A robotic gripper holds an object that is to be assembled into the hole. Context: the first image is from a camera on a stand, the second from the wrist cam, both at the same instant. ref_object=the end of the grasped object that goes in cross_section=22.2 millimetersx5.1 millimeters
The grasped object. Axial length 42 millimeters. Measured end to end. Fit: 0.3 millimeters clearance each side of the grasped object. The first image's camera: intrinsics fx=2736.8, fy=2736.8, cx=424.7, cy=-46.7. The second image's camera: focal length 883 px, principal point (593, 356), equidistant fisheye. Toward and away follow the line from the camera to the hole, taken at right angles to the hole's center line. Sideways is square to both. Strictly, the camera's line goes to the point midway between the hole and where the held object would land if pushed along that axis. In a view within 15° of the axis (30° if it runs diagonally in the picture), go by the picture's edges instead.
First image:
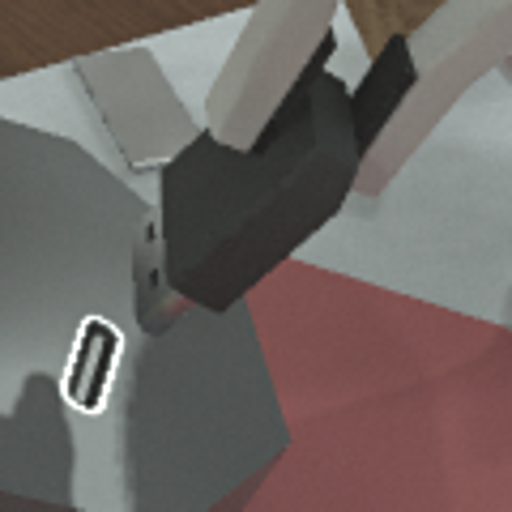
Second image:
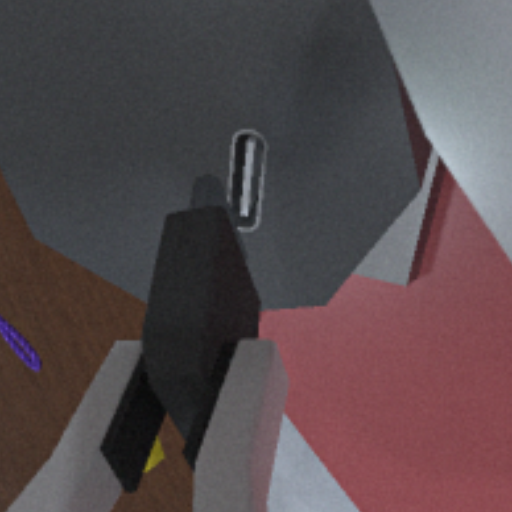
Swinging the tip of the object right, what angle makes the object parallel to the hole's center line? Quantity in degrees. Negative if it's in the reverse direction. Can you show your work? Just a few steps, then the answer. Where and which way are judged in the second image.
Tip at (221, 220)
30 mm back along its center line: (202, 350)
If it were straight, that would be at (164, 334)
The difference has a component of 40.9 px right
At about 6.24 px/mm, that's 40.9 / 6.24 = 6.6 mm
Its tail end leans asin(6.6 / 30) = 13° that way, so its tip points left
Answer: 13
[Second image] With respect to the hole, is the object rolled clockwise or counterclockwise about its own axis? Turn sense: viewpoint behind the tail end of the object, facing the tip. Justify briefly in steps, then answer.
Across its tip, its midline runs from (208, 222) to (234, 218)
Matched to the hole, that would run from (207, 219) to (235, 221)
So it's rolled about 18° counterclockwise
Answer: Counterclockwise
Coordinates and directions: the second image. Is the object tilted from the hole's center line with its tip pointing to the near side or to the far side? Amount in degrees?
0 degrees
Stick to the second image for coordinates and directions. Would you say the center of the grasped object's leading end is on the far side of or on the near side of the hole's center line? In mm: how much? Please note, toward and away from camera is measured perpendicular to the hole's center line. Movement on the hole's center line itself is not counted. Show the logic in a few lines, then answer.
The second image: tip at (221, 220), hole at (246, 182)
The first image: tip at (145, 281), hole at (92, 363)
Let g be the gap along the axis, d the offset away from the second image's camera, and s the offset to the right in the second image
s ≈ -0.7 mm
In the second image it looks 8.1 mm out along the axis: 0.62 g + 0.78 d = 8.1
In the first image it looks 14.4 mm out along the axis: 0.84 g - 0.54 d - 0.1 s = 14.4
Solving: g = 15.7 mm, d = -2.1 mm
Answer: 2.1 mm to the near side
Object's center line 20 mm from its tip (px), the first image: (231, 204)
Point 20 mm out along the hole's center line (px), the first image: (156, 268)
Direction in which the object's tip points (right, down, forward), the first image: [-0.68, 0.61, 0.41]
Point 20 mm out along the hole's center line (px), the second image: (213, 244)
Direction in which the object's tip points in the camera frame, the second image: [-0.18, -0.78, 0.60]
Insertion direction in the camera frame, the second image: [-0.01, -0.70, 0.72]
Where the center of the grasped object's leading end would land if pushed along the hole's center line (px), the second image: (246, 172)
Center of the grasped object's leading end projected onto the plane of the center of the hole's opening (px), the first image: (95, 355)
